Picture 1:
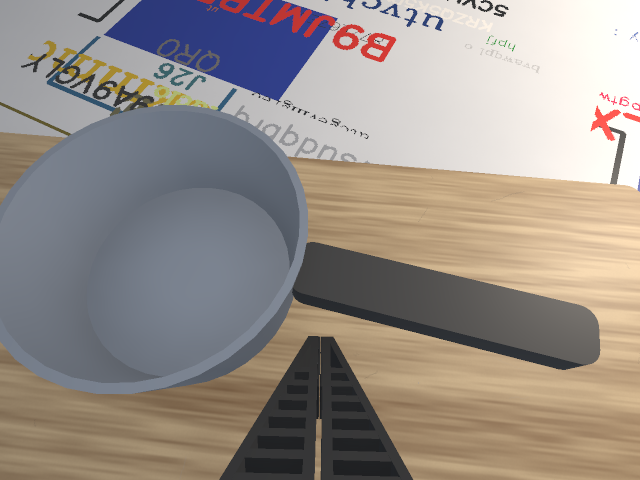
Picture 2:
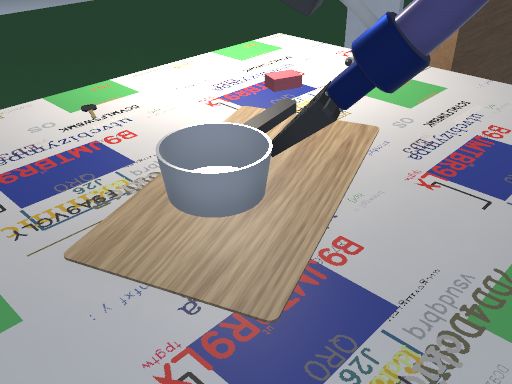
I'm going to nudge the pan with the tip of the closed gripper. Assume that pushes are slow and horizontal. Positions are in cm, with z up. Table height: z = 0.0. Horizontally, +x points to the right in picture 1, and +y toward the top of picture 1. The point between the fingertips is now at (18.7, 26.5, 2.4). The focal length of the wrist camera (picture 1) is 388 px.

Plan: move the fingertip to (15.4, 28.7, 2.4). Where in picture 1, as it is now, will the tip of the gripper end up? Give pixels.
(248, 300)

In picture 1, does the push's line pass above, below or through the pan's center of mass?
Through it

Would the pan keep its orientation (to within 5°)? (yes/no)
yes

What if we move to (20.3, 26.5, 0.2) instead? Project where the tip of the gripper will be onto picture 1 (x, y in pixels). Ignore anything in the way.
(355, 358)

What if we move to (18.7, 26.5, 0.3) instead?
(320, 358)

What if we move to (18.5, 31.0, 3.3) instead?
(316, 244)

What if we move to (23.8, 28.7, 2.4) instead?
(434, 301)
